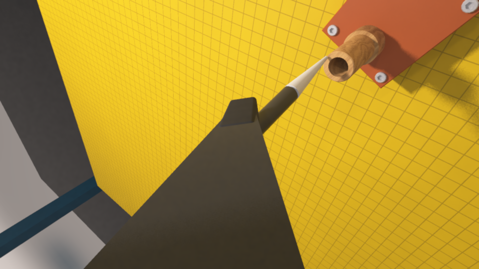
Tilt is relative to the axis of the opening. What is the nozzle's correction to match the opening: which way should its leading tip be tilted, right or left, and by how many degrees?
Left, 3 degrees

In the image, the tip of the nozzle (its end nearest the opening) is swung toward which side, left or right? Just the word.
right

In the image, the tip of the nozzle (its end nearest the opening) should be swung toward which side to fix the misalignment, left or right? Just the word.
left

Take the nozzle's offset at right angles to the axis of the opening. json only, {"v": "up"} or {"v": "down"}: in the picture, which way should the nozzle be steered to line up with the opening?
{"v": "down"}

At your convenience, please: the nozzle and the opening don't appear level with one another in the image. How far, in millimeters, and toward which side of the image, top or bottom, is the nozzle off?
Toward the top, 4 mm

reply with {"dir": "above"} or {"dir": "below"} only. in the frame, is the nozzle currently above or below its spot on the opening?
{"dir": "above"}

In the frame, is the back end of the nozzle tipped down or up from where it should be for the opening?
down

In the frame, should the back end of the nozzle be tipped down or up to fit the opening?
up

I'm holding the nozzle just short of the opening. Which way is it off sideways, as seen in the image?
Left.
